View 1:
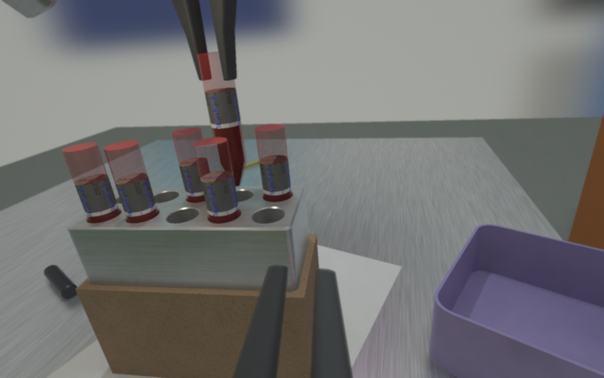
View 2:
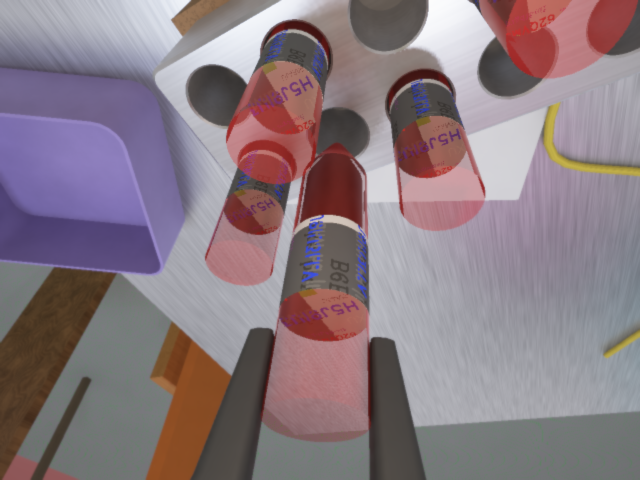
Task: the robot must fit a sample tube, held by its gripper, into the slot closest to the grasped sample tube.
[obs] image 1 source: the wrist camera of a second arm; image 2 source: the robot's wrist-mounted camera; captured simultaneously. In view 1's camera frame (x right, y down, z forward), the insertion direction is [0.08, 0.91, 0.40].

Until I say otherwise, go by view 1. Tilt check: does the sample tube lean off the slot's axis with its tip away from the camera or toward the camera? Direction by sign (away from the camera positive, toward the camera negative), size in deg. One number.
0.2
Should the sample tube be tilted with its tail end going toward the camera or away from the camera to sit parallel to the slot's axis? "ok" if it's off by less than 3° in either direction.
ok
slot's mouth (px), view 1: [238, 195]
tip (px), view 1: [236, 185]
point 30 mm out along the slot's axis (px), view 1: [232, 159]
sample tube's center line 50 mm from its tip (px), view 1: [225, 122]
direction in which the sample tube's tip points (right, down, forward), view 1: [0.08, 0.91, 0.41]
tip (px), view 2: [337, 149]
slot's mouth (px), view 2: [337, 137]
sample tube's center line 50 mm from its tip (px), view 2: [329, 247]
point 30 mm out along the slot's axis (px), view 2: [334, 185]
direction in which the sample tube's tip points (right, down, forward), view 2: [0.07, -0.70, 0.71]
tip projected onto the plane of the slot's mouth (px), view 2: [338, 136]
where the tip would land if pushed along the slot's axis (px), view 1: [238, 195]
